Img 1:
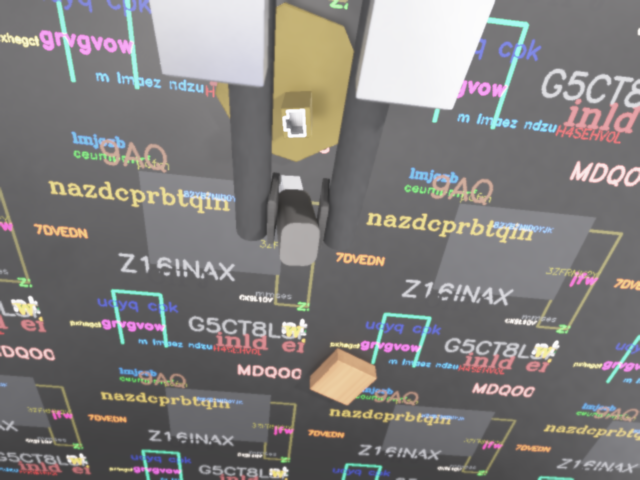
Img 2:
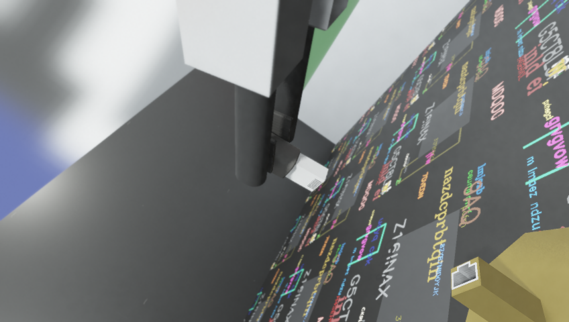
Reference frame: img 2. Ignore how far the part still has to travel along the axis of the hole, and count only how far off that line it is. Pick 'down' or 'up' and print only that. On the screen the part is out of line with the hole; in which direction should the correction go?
up
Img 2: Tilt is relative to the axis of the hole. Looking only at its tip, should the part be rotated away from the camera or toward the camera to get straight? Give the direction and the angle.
Toward the camera, 7°
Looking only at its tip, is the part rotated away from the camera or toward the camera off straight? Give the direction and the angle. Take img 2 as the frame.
Away from the camera, 7°
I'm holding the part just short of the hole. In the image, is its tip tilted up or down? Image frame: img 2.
Up
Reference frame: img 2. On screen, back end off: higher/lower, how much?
Lower, 5°
